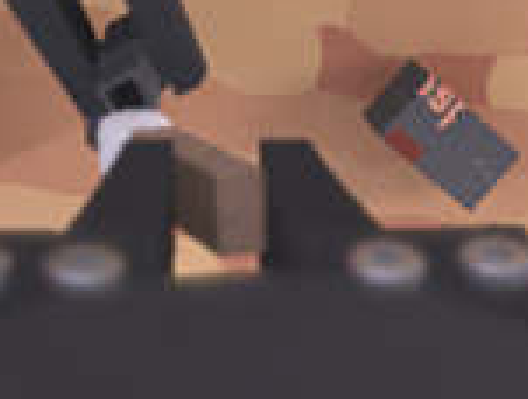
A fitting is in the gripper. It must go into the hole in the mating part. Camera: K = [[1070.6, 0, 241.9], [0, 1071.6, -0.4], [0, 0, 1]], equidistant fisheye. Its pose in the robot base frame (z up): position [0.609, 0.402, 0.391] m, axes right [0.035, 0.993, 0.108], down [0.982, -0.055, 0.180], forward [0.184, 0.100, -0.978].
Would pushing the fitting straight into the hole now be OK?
No. Swing the fitting's rear end 17° to the left and 15° away from the viewer, pivoting on its tip. Twist it 28° anticlockwise, as seen from its rear end. Move the fitting 3 mm to the right and 2 mm toward the viewer. Then guide it straight in.

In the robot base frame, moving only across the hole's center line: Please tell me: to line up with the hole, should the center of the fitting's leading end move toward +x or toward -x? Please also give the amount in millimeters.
-x, 1 mm

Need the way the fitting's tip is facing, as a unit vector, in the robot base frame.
[0.12, -0.28, -0.95]

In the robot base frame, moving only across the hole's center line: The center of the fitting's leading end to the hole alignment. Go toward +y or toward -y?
+y

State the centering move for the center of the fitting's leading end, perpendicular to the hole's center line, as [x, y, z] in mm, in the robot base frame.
[-1.4, 3.8, 0.3]

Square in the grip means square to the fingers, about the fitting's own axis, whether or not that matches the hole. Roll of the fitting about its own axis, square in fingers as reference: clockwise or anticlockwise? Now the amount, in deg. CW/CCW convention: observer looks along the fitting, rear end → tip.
Hard to tell from this view: somewhere between 10° clockwise and 18° anticlockwise. A closer look or another angle would help.
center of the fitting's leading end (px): [101, 129]
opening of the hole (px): [126, 97]
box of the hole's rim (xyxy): [104, 76, 149, 118]
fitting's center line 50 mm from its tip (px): [194, 185]
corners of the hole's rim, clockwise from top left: [104, 91], [133, 76], [149, 104], [120, 118]
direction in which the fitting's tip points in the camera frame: [-0.37, -0.04, 0.93]
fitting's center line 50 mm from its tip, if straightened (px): [71, 257]
